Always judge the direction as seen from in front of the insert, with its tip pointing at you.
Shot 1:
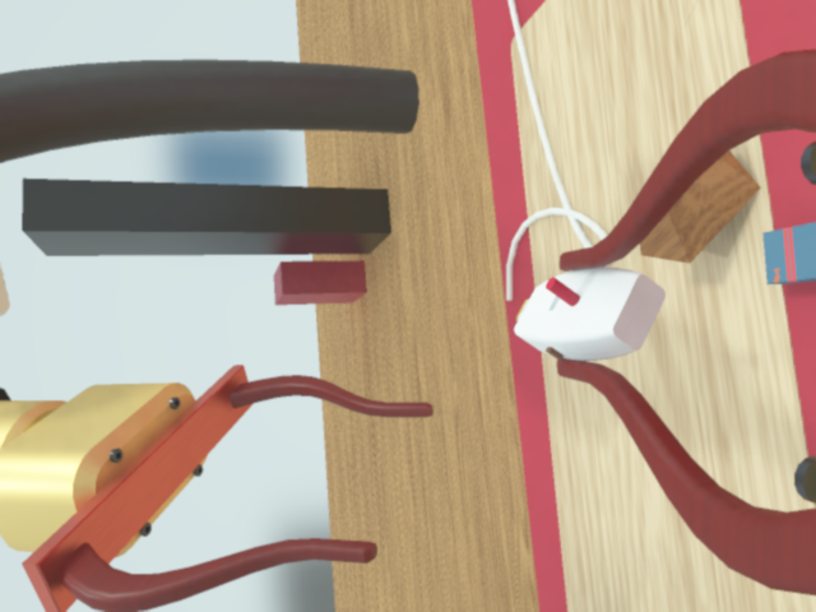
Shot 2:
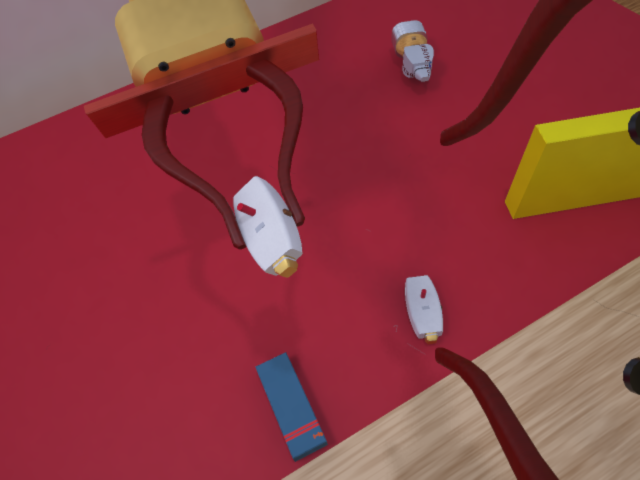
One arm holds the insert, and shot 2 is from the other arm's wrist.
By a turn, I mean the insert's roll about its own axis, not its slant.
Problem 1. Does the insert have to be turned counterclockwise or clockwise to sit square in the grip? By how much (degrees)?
clockwise, 30 degrees
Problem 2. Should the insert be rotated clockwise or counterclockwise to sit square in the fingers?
clockwise
